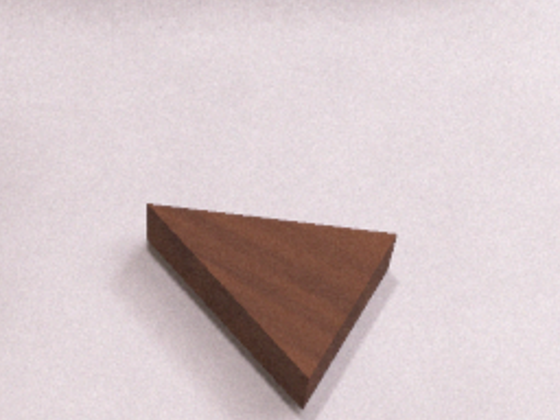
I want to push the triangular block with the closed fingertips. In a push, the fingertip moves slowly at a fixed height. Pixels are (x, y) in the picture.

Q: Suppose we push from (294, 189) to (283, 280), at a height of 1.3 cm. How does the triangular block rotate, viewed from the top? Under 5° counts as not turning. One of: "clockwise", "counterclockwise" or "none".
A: none
